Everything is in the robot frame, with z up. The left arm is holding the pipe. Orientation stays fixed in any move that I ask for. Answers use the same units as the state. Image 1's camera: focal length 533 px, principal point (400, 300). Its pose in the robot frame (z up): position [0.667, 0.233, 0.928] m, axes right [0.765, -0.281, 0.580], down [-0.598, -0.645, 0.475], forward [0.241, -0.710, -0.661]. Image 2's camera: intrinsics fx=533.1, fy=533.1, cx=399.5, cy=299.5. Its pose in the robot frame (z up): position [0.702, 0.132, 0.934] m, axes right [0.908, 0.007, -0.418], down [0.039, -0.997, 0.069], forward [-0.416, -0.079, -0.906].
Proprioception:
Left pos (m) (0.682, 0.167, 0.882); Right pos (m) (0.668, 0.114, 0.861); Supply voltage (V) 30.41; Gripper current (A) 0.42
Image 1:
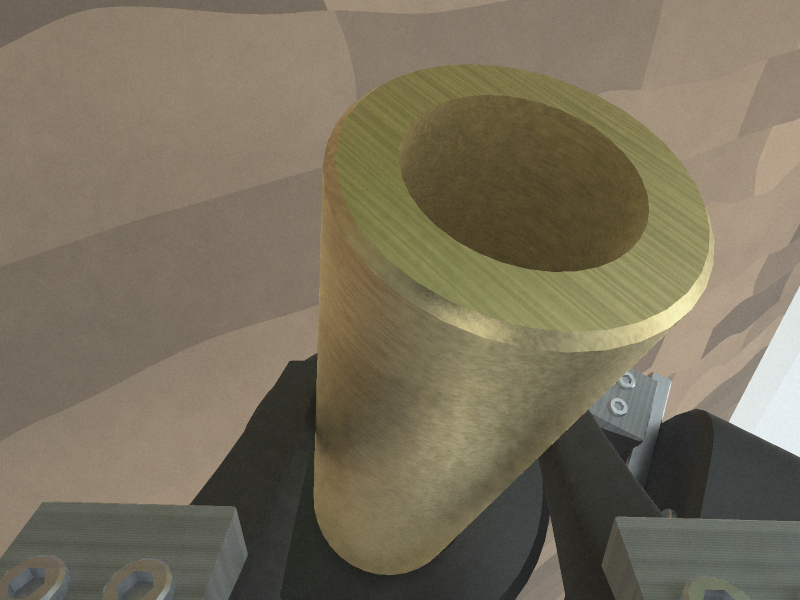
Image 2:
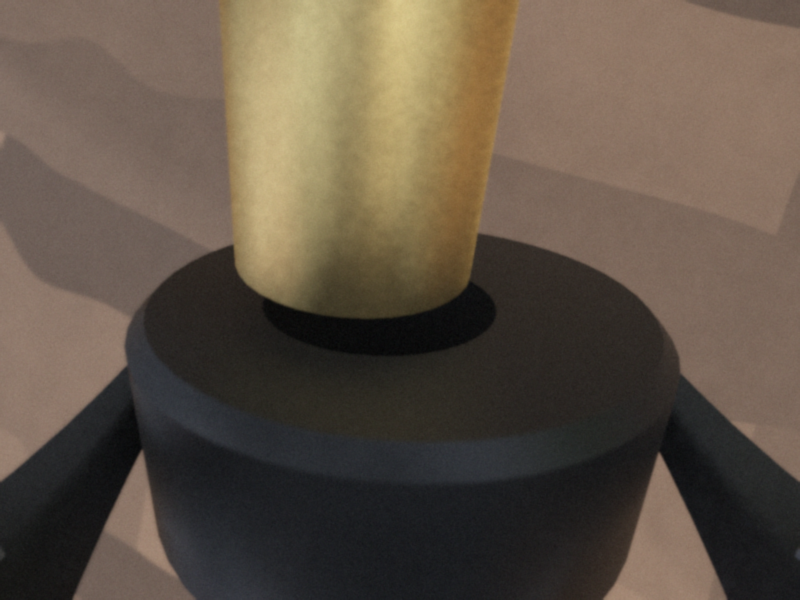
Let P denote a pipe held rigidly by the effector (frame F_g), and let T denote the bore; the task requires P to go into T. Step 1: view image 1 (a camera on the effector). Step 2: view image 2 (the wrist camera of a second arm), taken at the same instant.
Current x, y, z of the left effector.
(0.682, 0.167, 0.882)
